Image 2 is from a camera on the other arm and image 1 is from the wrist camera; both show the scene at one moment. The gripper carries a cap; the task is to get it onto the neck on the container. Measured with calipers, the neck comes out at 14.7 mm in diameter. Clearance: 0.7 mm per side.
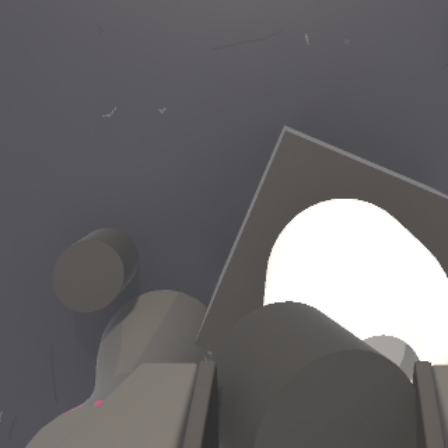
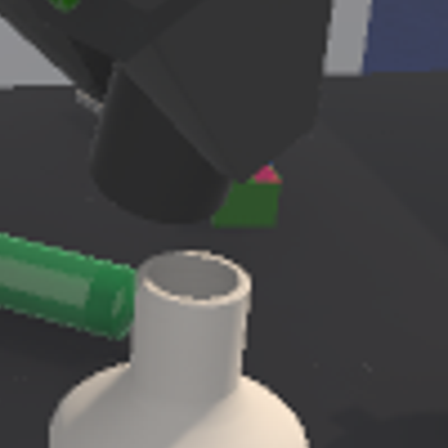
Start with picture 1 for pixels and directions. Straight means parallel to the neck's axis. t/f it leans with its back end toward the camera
false

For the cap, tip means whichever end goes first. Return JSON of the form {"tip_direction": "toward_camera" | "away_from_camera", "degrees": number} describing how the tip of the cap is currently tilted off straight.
{"tip_direction": "toward_camera", "degrees": 4.1}

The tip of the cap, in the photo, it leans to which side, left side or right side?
left

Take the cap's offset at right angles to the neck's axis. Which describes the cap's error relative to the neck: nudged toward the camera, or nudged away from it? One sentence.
It's nudged toward the camera.

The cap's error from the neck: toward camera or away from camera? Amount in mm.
Toward camera, 6 mm.

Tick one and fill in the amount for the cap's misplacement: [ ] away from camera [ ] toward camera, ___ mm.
Toward camera, 6 mm

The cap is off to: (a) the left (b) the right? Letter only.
a
